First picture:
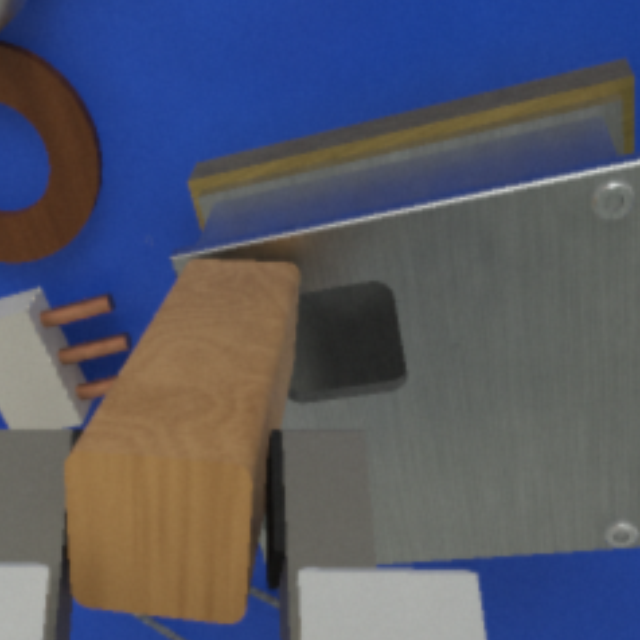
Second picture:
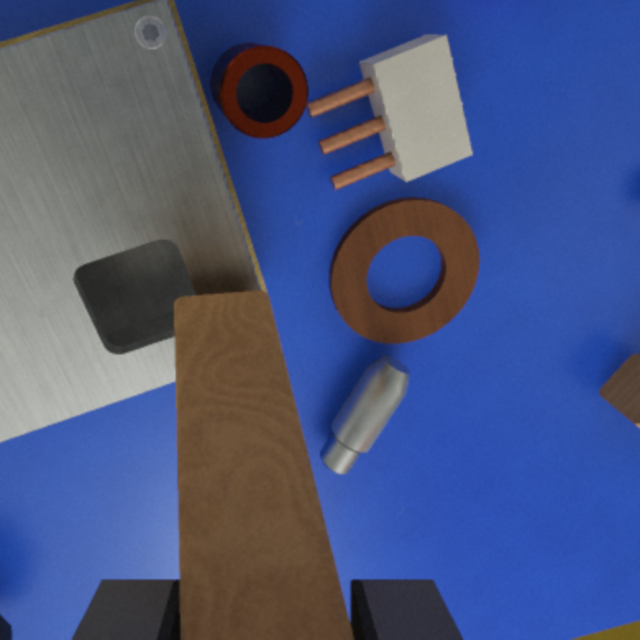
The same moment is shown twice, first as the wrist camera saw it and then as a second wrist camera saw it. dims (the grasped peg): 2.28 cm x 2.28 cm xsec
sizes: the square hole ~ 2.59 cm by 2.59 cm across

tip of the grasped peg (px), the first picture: (239, 317)
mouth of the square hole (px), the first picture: (336, 345)
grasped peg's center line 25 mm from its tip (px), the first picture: (223, 360)
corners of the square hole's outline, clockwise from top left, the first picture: (260, 300), (390, 277), (410, 389), (287, 405)
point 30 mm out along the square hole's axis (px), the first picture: (323, 430)
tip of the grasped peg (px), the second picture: (223, 330)
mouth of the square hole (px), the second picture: (140, 298)
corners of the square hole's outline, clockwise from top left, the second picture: (67, 269), (173, 234), (207, 325), (109, 359)
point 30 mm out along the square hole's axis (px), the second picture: (136, 363)
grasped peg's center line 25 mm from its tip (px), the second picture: (233, 407)
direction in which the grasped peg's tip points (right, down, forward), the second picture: [-0.15, -0.54, 0.83]
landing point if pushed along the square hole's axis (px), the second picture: (221, 320)
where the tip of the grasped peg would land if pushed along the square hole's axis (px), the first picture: (243, 304)
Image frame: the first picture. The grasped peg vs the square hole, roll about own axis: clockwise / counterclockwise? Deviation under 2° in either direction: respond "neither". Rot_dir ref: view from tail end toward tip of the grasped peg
clockwise
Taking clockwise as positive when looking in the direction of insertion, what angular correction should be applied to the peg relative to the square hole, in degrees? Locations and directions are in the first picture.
-15°
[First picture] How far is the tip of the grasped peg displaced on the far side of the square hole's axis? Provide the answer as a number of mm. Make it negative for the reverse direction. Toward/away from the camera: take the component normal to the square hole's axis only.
-5.2
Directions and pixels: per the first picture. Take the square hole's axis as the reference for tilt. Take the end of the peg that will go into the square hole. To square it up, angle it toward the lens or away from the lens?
Toward the lens
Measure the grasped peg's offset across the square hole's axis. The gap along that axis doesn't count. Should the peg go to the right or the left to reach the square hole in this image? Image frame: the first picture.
The right
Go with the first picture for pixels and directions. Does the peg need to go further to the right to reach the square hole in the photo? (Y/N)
Y
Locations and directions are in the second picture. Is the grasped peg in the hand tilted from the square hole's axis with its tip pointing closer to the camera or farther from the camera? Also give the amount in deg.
11° closer
